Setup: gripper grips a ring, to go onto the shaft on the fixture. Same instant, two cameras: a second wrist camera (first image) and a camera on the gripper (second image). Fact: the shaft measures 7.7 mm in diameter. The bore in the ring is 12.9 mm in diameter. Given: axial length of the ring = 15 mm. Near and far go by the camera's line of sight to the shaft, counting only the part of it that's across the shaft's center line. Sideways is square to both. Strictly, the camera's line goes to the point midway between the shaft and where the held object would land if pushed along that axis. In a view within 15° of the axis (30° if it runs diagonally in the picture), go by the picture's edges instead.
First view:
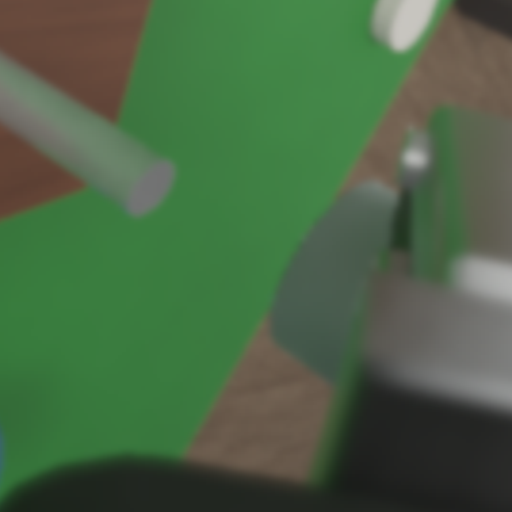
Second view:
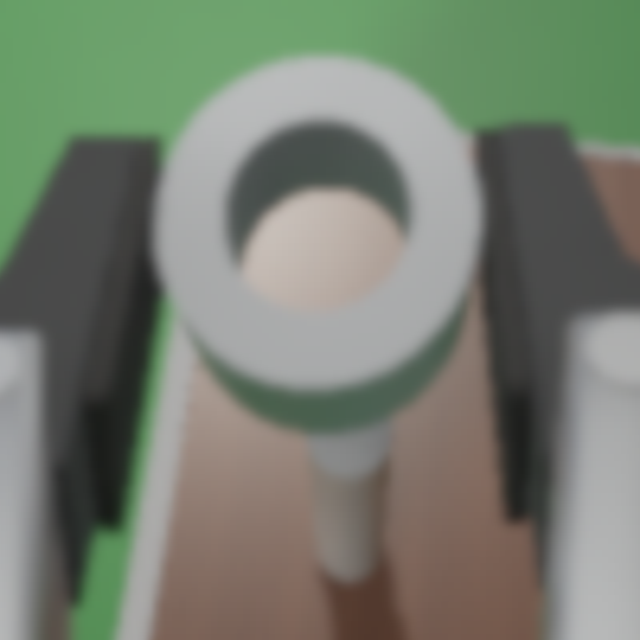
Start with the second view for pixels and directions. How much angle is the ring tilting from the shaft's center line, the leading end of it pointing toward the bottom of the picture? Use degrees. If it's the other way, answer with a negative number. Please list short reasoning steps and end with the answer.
Leading end at (327, 275)
10 mm back along its center line: (321, 234)
If it were straight, that would be at (324, 226)
The difference has a component of 7.3 px toward the bottom of the picture
At about 14.27 px/mm, that's 7.3 / 14.27 = 0.5 mm
Its back end leans asin(0.5 / 10) = 3° that way, so its leading end points toward the top of the picture
Final answer: -3
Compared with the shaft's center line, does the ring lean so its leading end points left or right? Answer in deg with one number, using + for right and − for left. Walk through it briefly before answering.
Leading end at (327, 275)
10 mm back along its center line: (321, 234)
If it were straight, that would be at (324, 226)
The difference has a component of 3.5 px left
At about 14.16 px/mm, that's 3.5 / 14.16 = 0.2 mm
Its back end leans asin(0.2 / 10) = 1° that way, so its leading end points right
Final answer: +1
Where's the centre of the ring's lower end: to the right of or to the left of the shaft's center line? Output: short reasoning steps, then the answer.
Leading end at (327, 275), shaft at (349, 428)
Gap along the axis ≈ 24.7 mm
Pushed straight on, it lands at (331, 371)
Its miss has a component of 19.1 px left
Scale that way ≈ 11.35 px/mm
Offset = 19.1 / 11.35 = 1.7 mm
Final answer: left
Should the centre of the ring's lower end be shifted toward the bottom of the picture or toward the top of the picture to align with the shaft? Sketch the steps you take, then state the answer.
Leading end at (327, 275), shaft at (349, 428)
Gap along the axis ≈ 24.7 mm
Pushed straight on, it lands at (331, 371)
Its miss has a component of 56.5 px toward the top of the picture
Scale that way ≈ 12.34 px/mm
Offset = 56.5 / 12.34 = 4.6 mm
Final answer: down
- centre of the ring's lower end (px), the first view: (329, 261)
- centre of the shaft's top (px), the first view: (151, 188)
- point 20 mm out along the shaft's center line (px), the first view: (273, 269)
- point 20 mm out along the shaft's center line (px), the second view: (348, 358)
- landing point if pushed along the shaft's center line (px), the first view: (180, 164)
